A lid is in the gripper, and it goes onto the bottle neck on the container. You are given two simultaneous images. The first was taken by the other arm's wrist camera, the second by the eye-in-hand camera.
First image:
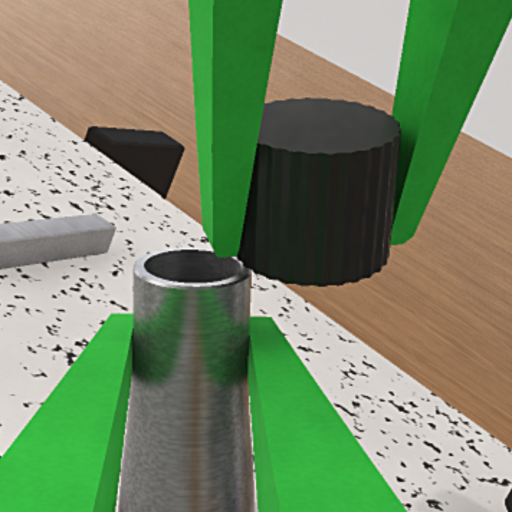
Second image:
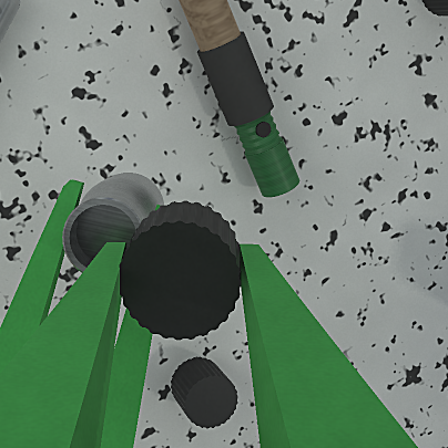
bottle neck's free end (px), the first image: (192, 265)
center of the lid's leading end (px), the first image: (310, 249)
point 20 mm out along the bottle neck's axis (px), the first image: (195, 129)
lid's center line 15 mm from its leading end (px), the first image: (316, 152)
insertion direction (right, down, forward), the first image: [-0.02, 0.94, 0.34]
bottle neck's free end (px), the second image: (103, 238)
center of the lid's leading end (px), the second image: (184, 254)
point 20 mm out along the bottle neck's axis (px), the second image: (92, 251)
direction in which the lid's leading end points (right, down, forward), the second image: [0.11, -0.16, 0.98]
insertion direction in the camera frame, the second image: [0.05, -0.05, 1.00]
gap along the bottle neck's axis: 2.2 mm
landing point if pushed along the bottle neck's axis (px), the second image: (184, 252)
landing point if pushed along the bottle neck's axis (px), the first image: (309, 264)

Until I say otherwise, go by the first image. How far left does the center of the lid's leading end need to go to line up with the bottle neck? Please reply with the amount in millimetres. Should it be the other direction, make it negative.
16.8

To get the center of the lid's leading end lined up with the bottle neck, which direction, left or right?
left

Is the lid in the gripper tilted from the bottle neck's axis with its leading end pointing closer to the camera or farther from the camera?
farther

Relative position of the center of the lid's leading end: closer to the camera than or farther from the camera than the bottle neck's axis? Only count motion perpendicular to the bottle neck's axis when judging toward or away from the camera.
farther

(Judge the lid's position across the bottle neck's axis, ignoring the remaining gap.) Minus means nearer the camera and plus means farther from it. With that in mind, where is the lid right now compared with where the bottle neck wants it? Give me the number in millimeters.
+2.9 mm

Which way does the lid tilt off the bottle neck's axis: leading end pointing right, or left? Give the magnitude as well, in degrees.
right, 1°
